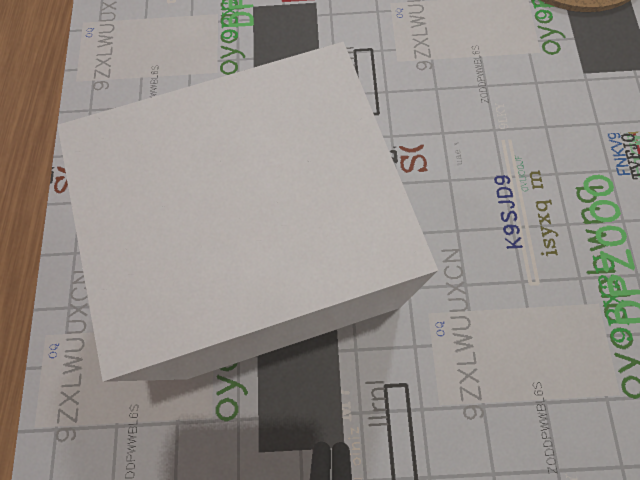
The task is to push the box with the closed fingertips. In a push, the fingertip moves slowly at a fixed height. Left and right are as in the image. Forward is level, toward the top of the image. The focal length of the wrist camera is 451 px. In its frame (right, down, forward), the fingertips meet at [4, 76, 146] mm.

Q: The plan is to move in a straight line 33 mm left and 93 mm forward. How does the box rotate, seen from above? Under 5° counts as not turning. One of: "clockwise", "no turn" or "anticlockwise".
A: no turn

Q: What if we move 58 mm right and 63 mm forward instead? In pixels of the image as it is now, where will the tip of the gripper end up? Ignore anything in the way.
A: [490, 282]

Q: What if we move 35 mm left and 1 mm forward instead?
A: [222, 471]
